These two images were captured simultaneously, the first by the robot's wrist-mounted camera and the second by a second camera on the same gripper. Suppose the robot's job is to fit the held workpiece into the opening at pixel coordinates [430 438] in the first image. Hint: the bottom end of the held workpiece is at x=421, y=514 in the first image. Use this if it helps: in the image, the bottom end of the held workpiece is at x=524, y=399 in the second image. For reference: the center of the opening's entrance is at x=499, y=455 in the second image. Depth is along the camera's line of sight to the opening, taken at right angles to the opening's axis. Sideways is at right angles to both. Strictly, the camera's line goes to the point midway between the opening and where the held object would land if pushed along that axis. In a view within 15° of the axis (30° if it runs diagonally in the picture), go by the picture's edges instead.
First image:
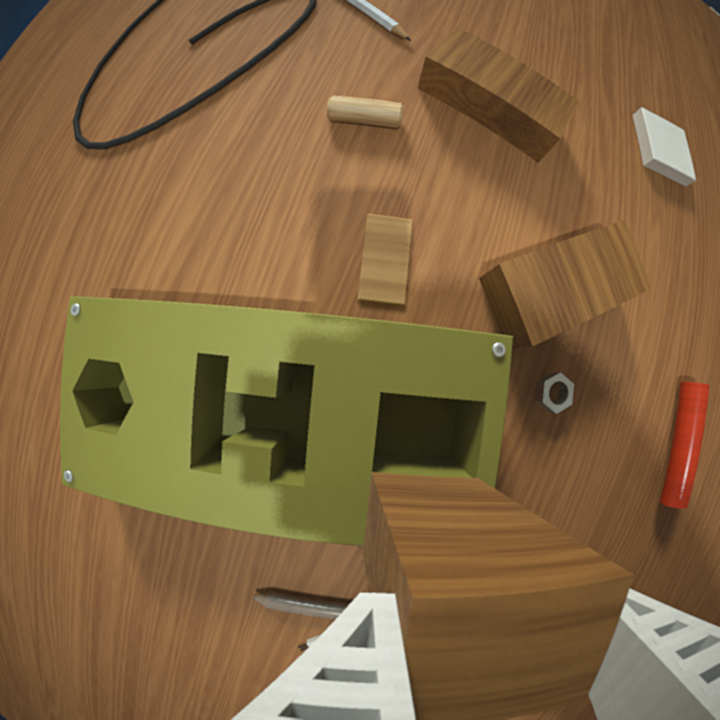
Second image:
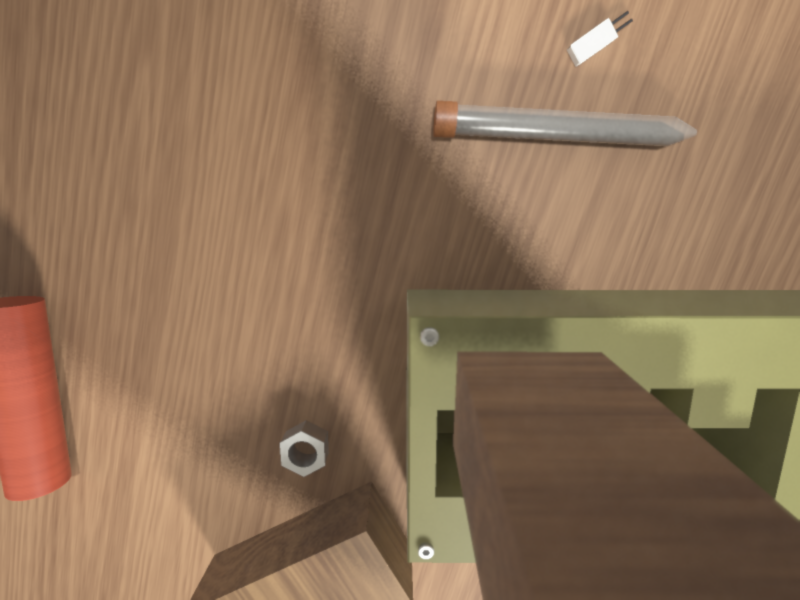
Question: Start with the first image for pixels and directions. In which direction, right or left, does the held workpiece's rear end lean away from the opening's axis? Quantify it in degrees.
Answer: 1° right

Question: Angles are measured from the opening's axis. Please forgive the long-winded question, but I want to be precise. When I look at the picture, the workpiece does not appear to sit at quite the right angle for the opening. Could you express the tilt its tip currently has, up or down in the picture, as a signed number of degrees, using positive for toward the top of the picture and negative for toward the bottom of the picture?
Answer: -3°

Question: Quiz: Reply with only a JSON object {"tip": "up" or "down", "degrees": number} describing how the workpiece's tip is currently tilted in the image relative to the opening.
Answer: {"tip": "down", "degrees": 3}

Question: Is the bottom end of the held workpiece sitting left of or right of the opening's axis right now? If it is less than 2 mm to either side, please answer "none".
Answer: Left

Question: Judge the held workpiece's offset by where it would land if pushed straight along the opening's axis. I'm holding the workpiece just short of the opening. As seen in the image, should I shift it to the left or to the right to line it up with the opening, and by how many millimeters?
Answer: To the right, 4.5 mm

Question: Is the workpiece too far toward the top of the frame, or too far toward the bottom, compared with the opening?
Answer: Too far toward the bottom
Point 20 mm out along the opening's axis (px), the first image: x=444, y=451
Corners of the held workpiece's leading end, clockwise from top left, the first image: x=371, y=472, x=478, y=478, x=466, y=551, x=362, y=548
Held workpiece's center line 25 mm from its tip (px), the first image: x=440, y=544
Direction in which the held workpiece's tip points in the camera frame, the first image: [-0.04, 0.08, 1.00]
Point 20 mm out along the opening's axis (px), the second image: x=519, y=504
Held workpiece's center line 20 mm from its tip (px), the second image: x=553, y=451
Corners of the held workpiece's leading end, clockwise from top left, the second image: x=457, y=351, x=601, y=351, x=587, y=445, x=453, y=444
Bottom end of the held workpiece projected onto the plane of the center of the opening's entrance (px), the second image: x=512, y=380
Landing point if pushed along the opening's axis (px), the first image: x=415, y=502

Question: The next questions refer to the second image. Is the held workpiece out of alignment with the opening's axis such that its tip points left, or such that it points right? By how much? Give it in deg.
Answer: 2° right

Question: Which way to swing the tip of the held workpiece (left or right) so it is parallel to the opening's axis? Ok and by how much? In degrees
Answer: 2° left
